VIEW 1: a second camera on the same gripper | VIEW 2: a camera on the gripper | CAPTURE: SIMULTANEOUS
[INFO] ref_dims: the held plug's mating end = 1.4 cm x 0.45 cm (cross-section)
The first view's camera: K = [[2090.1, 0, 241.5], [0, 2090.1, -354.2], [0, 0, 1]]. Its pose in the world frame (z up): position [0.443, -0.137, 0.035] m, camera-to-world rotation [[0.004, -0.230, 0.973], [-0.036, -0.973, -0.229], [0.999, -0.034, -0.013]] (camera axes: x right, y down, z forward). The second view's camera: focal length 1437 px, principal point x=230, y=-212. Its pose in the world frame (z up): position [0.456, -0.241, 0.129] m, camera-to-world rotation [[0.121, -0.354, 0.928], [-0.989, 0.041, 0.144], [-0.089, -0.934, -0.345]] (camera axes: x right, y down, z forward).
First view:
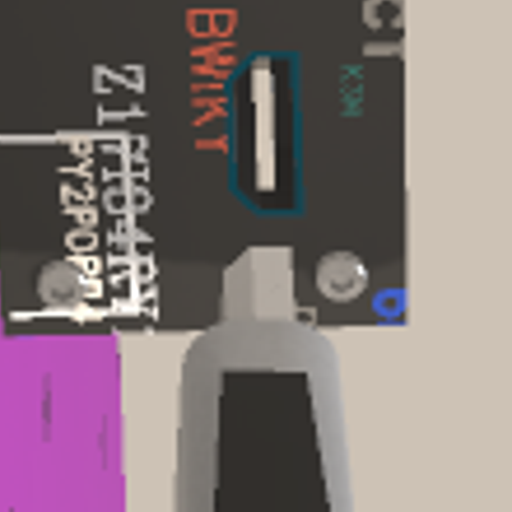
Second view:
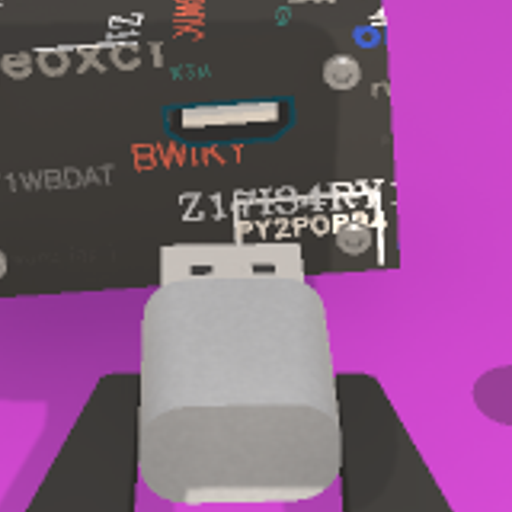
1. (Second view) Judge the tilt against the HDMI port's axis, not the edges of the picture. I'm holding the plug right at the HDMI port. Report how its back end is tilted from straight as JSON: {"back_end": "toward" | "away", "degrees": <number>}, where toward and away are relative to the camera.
{"back_end": "toward", "degrees": 2}

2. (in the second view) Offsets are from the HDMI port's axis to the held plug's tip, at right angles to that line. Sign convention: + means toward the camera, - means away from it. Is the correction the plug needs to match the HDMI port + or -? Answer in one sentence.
The correction is +.

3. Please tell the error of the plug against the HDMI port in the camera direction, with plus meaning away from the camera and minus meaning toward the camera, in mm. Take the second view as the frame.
+1.1 mm

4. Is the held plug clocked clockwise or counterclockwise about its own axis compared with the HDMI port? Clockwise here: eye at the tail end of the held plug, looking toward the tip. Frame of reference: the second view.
Clockwise
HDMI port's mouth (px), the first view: x=264, y=135
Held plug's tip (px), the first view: x=252, y=326
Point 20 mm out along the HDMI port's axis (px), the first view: x=267, y=292
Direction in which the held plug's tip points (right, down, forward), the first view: [-0.03, -0.38, 0.93]
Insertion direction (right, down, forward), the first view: [0.00, -0.35, 0.94]
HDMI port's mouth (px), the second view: x=229, y=122
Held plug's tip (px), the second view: x=231, y=261
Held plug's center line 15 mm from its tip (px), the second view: x=236, y=363
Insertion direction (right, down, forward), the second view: [0.00, -0.35, 0.94]
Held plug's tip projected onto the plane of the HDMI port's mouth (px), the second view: x=230, y=130
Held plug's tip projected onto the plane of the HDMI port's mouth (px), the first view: x=250, y=136

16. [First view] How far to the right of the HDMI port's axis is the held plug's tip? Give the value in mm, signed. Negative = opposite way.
-1.1

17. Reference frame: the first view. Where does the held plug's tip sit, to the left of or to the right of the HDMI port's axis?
Left
